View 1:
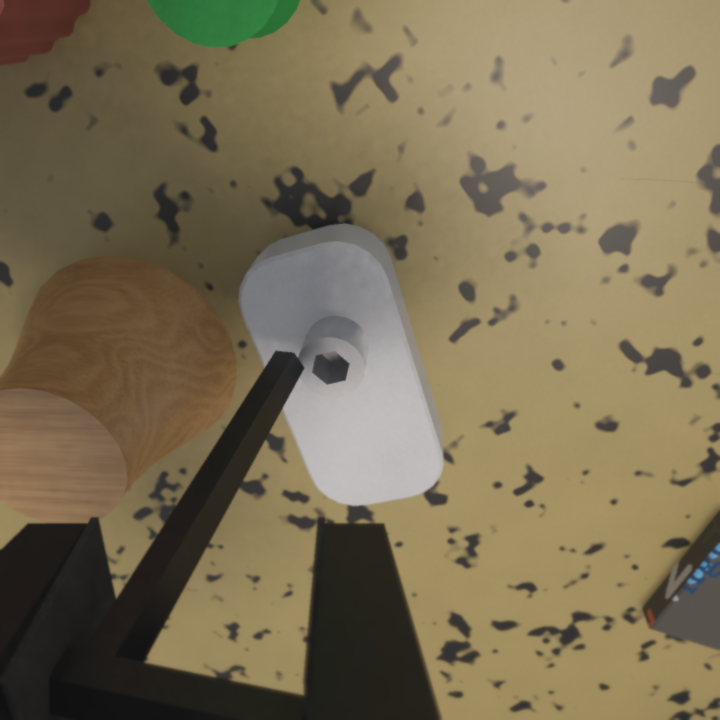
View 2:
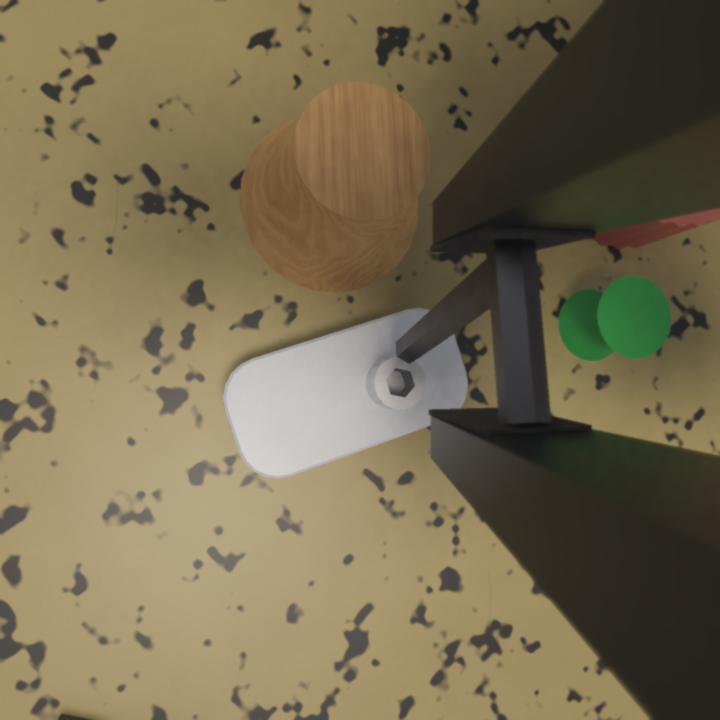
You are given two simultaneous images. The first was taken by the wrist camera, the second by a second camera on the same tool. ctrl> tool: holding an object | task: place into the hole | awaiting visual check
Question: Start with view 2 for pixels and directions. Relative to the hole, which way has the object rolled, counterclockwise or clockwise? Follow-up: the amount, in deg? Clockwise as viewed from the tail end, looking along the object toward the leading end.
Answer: Clockwise, 17 degrees
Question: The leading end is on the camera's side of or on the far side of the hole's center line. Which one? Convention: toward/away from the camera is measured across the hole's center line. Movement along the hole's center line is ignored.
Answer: Far side
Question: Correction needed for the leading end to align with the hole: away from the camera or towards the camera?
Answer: Towards
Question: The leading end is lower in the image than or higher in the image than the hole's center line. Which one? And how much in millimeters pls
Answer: Higher, 8.5 mm
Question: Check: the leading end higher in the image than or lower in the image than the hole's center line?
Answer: Higher
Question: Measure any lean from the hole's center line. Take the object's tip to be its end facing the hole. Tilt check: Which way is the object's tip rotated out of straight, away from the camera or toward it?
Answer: The tip is rotated 2° away from the camera.
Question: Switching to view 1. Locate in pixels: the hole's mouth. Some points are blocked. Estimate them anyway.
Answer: [330, 368]
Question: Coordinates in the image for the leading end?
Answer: [286, 364]
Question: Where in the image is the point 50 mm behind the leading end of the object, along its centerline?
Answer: [180, 544]
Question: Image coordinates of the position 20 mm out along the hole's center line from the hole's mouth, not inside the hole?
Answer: [316, 420]
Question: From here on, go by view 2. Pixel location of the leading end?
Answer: [408, 349]
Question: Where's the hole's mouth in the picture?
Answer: [400, 382]
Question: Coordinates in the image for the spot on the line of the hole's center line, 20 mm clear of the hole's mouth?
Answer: [423, 381]
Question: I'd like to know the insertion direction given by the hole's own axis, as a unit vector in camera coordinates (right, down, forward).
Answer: [-0.22, 0.05, 0.98]
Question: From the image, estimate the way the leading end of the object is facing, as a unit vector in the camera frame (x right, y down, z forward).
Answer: [-0.16, 0.17, 0.97]
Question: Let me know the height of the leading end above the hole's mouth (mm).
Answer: 2.4 mm
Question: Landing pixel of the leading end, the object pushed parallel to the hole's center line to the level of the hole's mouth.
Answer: [405, 350]
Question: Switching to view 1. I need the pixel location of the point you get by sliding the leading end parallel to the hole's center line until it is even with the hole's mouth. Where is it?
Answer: [289, 359]
